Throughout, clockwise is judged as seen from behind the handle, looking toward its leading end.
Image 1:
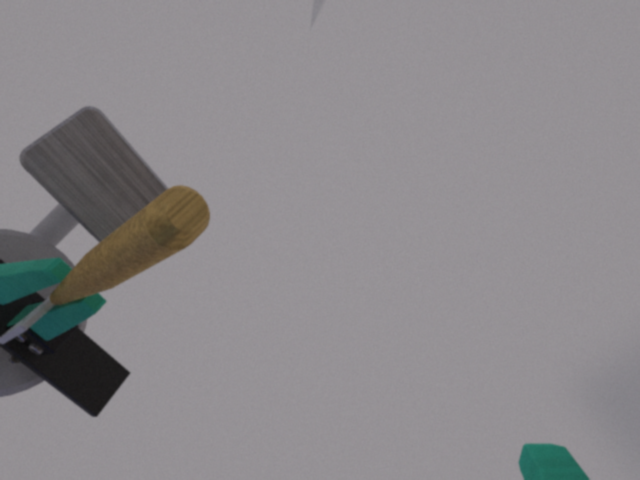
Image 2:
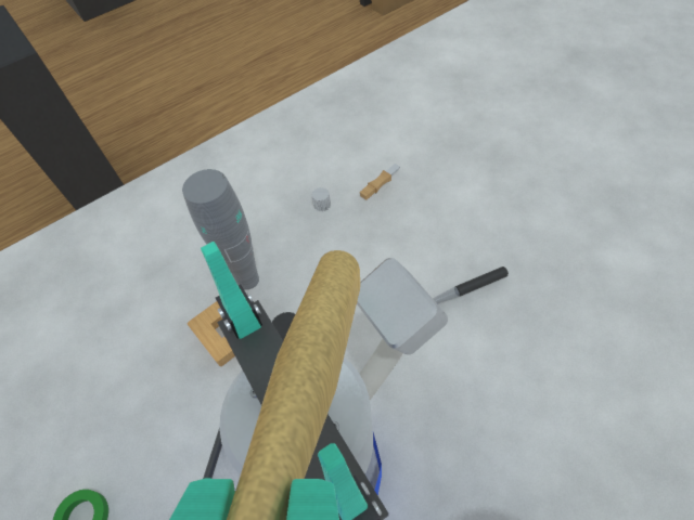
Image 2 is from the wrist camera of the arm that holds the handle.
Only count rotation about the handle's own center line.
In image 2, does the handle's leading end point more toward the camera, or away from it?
Away
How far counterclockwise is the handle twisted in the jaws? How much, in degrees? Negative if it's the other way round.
3.4
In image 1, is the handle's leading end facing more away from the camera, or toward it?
Toward
